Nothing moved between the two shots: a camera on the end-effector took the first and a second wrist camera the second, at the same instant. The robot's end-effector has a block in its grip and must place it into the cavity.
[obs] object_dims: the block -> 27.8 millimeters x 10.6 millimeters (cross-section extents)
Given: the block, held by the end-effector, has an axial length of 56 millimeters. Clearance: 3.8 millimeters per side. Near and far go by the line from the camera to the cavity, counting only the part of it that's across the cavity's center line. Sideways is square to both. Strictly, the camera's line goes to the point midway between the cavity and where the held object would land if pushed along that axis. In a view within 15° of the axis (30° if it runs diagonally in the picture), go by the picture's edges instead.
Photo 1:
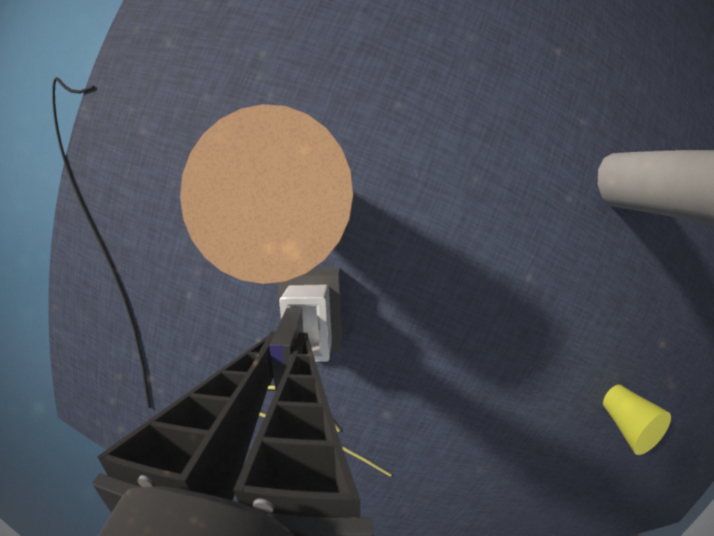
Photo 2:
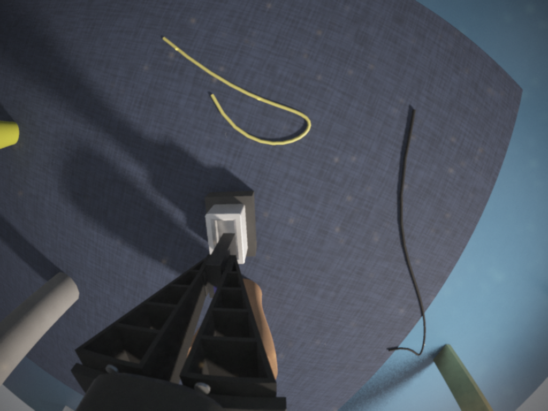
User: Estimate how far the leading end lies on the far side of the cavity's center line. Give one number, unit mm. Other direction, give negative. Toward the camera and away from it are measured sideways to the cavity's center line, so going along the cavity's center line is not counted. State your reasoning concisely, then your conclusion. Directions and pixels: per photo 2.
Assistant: Photo 2: leading end at (230, 247), cavity at (224, 240)
Photo 1: leading end at (295, 327), cavity at (304, 331)
Let g be the gap along the axis, d the offset away from photo 2's camera, and s the offset to the right in photo 2
s ≈ 7.0 mm
In photo 2 it looks 4.2 mm out along the axis: 0.44 g + 0.9 d - 0.03 s = 4.2
In photo 1 it looks -0.5 mm out along the axis: 0.43 g - 0.9 d - 0.07 s = -0.5
Solving: g = 5.1 mm, d = 2.4 mm
Final answer: 2.4
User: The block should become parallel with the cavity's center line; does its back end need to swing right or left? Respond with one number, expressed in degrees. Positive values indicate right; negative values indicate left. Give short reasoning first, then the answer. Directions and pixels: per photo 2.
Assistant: Leading end at (230, 247)
50 mm back along its center line: (216, 277)
If it were straight, that would be at (219, 277)
The difference has a component of 2.1 px left
At about 1.42 px/mm, that's 2.1 / 1.42 = 1.5 mm
Its back end leans asin(1.5 / 50) = 2° that way, so its leading end points right
Final answer: 2
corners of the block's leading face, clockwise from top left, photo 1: (286, 307), (302, 307), (304, 345), (289, 345)
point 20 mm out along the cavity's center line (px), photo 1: (300, 343)
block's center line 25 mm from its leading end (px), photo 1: (290, 343)
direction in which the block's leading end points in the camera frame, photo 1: [-0.04, -0.23, 0.97]
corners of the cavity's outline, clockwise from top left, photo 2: (212, 221), (233, 221), (236, 257), (217, 257)
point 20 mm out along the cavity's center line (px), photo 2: (220, 249)
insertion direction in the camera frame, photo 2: [0.01, -0.28, 0.96]
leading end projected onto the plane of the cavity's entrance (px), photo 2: (231, 245)
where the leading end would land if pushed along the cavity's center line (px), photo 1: (296, 324)
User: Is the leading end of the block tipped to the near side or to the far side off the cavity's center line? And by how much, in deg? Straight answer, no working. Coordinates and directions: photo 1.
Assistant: far side, 1°
